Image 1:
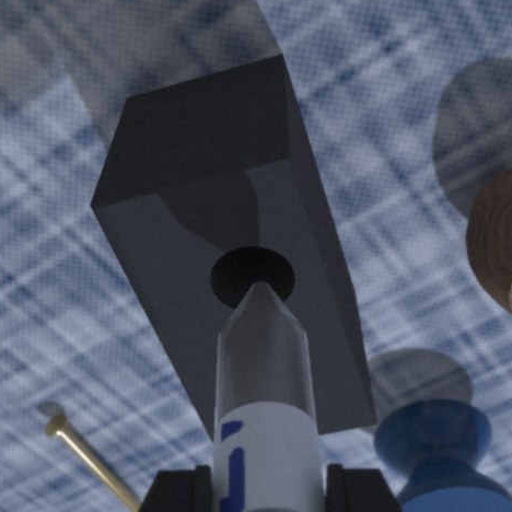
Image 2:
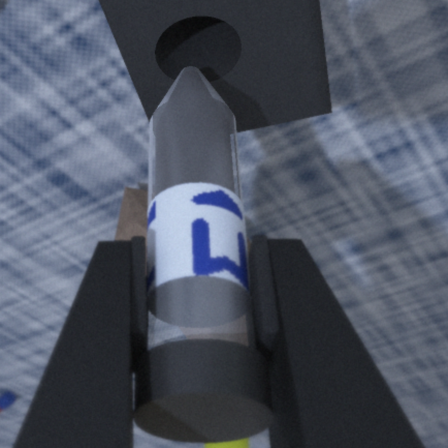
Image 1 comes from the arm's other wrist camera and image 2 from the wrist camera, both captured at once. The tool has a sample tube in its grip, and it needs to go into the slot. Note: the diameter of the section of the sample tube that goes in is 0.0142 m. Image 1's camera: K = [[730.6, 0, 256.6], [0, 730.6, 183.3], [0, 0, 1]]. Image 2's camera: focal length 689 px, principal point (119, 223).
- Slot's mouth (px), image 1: (252, 280)
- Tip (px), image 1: (260, 289)
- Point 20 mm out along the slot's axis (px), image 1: (251, 363)
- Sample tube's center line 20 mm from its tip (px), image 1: (263, 378)
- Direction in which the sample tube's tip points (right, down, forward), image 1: [-0.02, -0.54, 0.84]
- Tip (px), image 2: (190, 74)
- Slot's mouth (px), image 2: (198, 51)
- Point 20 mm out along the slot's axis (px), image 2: (204, 134)
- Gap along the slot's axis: 4.2 mm
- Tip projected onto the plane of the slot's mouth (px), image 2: (189, 58)
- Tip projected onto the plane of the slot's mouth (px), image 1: (260, 274)

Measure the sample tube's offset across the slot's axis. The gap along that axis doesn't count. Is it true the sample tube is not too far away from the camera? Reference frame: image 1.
Yes

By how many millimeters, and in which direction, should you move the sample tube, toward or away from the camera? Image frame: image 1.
1.4 mm away from the camera

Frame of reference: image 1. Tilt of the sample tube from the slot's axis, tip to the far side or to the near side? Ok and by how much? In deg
0°

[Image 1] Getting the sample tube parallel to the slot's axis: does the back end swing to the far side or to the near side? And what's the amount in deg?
0°

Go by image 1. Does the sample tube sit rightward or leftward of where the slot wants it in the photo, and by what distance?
Rightward, 1.5 mm

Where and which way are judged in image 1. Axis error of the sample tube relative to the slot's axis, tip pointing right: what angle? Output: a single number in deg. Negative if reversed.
-1
